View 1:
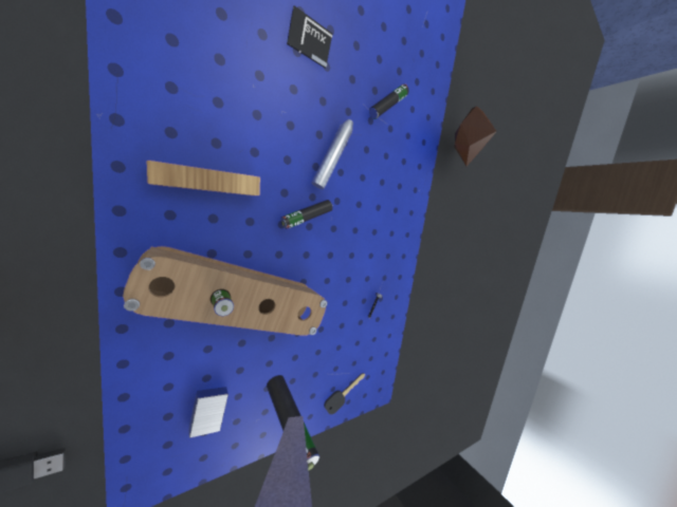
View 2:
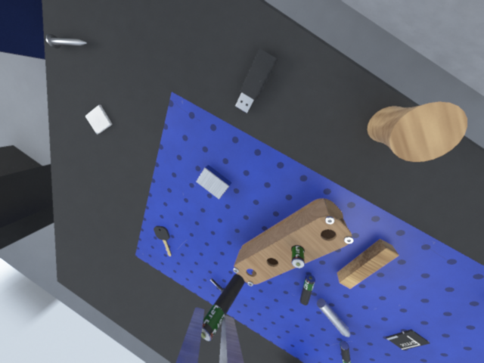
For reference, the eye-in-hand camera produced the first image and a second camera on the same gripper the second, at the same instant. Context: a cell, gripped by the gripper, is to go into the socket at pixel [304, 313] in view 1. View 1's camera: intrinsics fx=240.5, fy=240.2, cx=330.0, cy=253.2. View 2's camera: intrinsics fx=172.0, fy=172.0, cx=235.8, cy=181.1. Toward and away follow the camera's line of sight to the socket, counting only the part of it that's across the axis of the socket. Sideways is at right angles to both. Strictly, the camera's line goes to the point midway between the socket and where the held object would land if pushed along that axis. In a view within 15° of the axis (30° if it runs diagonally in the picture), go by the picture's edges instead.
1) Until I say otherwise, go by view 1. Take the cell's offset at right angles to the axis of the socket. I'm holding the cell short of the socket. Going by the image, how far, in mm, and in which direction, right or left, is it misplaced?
40.0 mm, left

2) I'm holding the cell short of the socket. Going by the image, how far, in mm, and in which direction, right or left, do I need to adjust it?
40.0 mm, right

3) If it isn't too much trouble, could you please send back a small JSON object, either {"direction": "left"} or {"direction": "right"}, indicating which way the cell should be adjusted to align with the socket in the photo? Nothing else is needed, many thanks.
{"direction": "right"}

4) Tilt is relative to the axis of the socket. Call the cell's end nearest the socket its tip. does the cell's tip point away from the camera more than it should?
no

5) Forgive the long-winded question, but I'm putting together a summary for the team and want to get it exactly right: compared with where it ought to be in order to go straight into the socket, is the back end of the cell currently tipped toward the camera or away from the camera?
Away
